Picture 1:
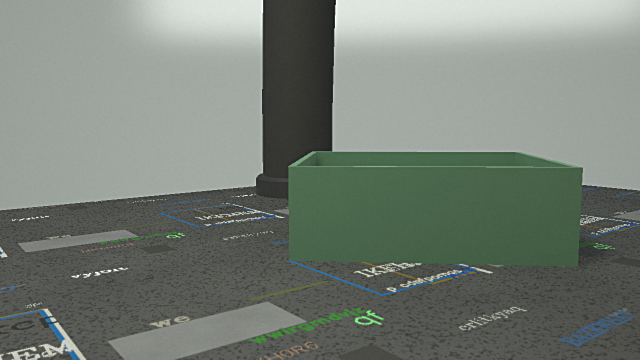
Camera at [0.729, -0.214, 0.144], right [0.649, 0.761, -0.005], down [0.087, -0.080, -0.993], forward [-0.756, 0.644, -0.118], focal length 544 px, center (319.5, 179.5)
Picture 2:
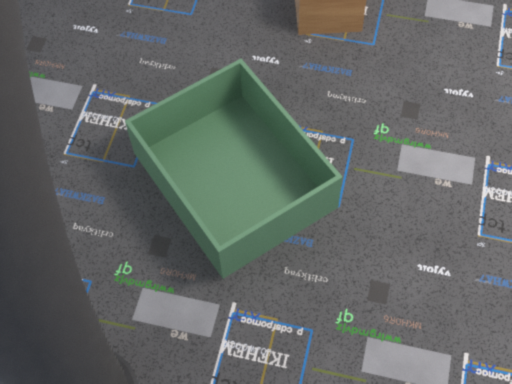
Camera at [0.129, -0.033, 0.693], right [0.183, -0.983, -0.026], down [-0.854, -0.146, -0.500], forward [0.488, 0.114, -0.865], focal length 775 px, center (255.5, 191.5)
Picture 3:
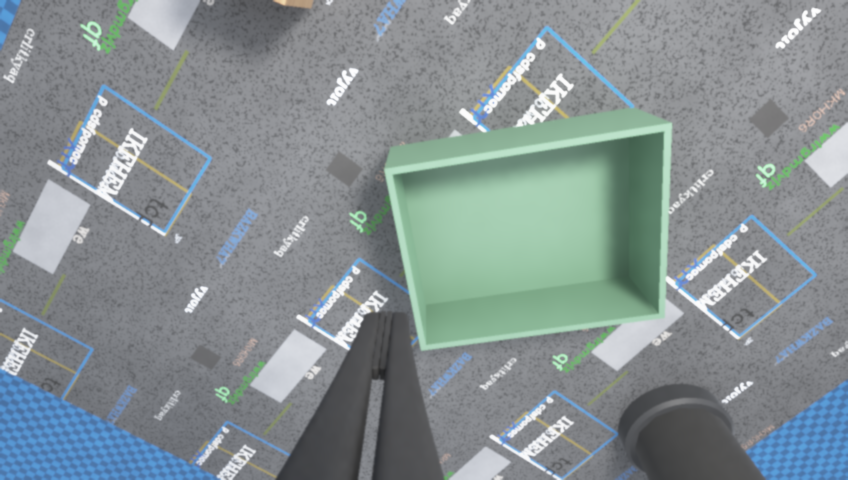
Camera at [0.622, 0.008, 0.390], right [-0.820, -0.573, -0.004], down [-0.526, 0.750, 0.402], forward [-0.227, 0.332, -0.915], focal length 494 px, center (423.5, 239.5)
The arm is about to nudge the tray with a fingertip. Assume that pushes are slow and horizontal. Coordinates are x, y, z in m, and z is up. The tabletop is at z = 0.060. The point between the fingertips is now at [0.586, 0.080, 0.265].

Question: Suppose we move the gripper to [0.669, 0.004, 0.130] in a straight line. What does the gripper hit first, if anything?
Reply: Nothing
